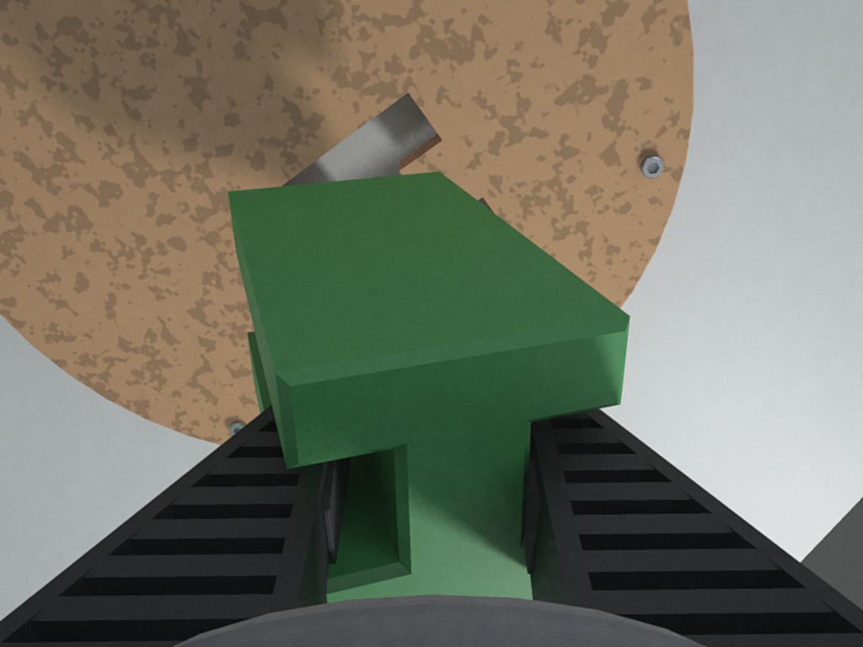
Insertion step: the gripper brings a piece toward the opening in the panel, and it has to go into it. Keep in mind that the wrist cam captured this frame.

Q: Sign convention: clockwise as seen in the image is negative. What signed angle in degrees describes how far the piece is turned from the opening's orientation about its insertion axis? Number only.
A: -35
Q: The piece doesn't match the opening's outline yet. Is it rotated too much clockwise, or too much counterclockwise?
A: It's rotated too much clockwise.
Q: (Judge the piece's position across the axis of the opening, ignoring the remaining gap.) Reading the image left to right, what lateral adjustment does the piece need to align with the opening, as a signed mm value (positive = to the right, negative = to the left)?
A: +7.7 mm
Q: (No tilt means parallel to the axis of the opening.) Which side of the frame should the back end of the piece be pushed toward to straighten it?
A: Left
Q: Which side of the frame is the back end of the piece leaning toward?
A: Right
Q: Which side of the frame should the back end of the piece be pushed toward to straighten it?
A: Left
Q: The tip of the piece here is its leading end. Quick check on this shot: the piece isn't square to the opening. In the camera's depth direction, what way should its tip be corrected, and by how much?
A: Toward the camera, 7°
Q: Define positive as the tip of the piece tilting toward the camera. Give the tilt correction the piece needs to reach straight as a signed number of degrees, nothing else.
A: 7
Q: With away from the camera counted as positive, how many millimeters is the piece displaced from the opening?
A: 3.9 mm
